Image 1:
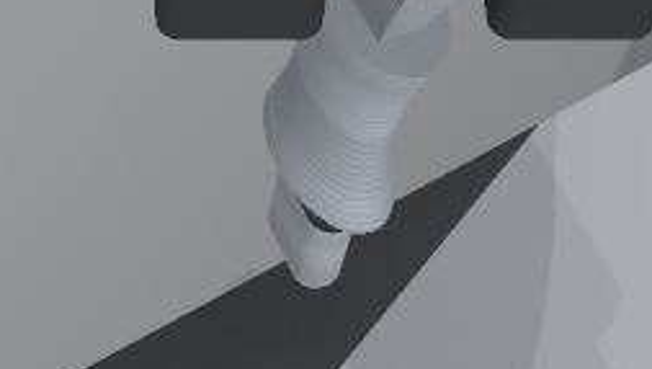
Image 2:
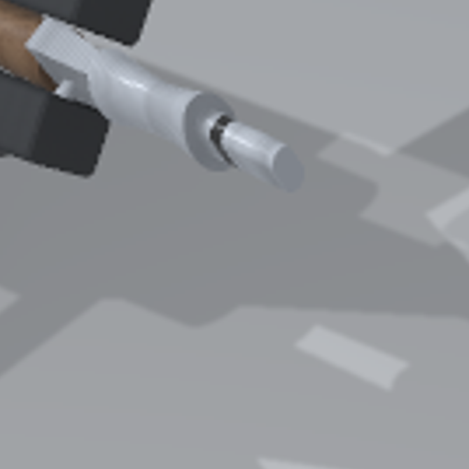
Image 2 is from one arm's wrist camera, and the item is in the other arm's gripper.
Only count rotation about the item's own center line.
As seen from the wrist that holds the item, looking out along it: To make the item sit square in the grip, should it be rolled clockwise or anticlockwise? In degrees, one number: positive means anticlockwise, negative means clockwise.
-22

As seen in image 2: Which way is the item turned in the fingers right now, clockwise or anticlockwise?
Clockwise

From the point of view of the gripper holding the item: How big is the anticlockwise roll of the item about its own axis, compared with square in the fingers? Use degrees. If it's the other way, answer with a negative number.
22

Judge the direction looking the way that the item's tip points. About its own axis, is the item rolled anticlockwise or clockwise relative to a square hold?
Anticlockwise
